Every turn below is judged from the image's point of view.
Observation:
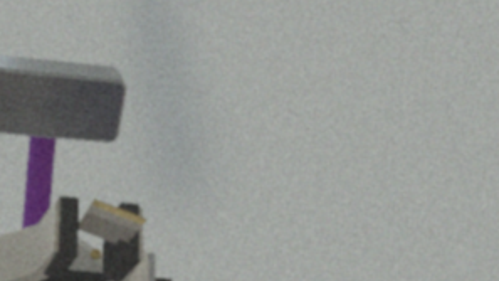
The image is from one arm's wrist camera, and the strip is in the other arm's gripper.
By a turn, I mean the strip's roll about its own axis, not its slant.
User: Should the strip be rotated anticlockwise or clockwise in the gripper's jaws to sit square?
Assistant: Anticlockwise
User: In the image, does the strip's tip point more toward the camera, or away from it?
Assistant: Toward
